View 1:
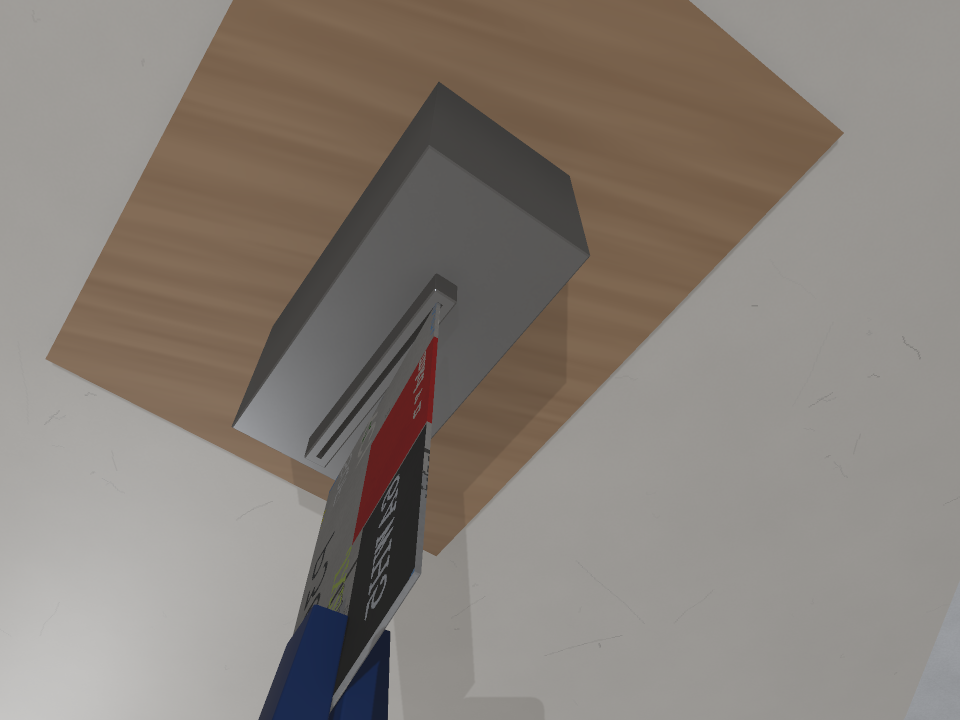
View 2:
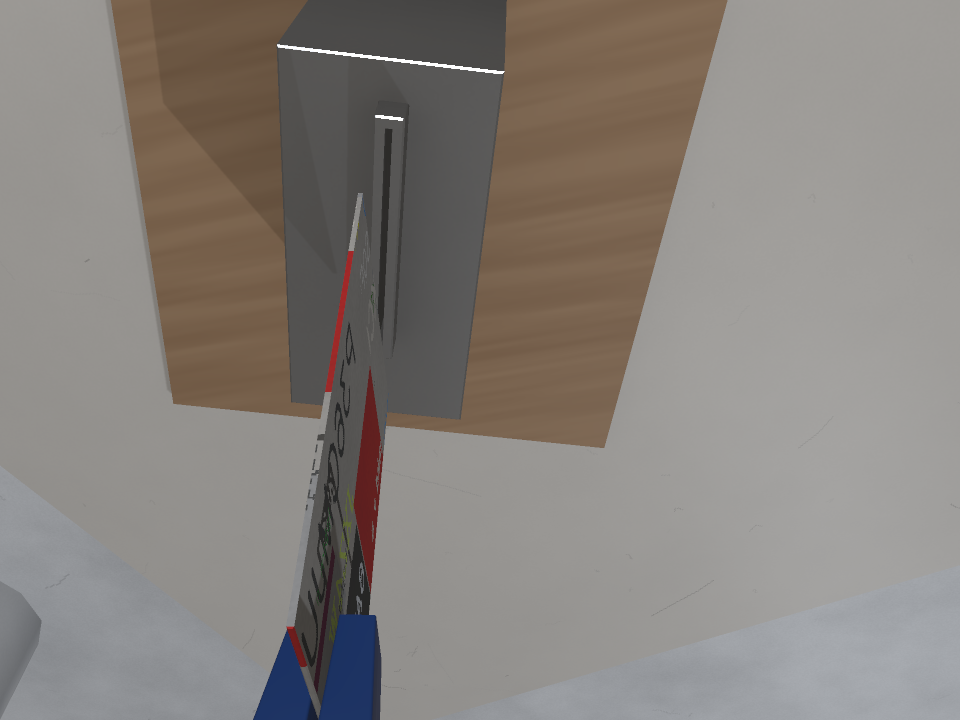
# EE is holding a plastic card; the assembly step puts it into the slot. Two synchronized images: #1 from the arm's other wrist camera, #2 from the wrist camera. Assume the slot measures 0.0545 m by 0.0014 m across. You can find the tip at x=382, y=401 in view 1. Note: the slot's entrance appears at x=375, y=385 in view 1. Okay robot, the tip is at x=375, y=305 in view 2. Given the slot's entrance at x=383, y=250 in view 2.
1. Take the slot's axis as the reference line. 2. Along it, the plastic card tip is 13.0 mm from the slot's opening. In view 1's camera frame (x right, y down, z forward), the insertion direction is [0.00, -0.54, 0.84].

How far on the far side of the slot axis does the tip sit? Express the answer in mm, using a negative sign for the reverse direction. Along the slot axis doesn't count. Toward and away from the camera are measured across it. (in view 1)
-4.9
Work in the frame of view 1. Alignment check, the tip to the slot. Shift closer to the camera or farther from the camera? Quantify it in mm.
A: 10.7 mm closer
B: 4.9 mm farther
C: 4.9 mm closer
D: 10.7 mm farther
B
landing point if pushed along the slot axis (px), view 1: x=387, y=369
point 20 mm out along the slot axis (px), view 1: x=366, y=436
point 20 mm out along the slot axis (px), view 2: x=370, y=302
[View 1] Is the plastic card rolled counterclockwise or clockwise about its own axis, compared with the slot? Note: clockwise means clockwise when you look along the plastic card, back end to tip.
counterclockwise
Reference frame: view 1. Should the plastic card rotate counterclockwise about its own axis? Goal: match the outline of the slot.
no
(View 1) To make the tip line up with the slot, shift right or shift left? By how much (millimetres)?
left, 2.1 mm
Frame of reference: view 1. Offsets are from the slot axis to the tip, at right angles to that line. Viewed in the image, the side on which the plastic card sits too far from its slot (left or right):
Right
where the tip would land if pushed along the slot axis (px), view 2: x=383, y=271
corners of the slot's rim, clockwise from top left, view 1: x=435, y=304, x=440, y=308, x=322, y=456, x=317, y=454
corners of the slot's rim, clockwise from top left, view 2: x=384, y=132, x=392, y=133, x=382, y=348, x=376, y=347
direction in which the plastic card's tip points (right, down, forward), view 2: [-0.01, -0.70, 0.72]
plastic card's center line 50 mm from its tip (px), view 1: x=355, y=543
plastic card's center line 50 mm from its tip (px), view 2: x=351, y=505
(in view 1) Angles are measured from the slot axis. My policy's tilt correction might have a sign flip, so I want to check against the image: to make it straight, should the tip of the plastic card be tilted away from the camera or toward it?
The tip should be tilted toward the camera.
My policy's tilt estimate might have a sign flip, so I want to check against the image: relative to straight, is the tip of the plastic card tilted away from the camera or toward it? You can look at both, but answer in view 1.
The tip is tilted away from the camera.
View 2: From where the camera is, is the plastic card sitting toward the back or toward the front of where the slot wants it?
back
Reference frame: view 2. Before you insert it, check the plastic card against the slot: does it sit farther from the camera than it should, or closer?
Farther
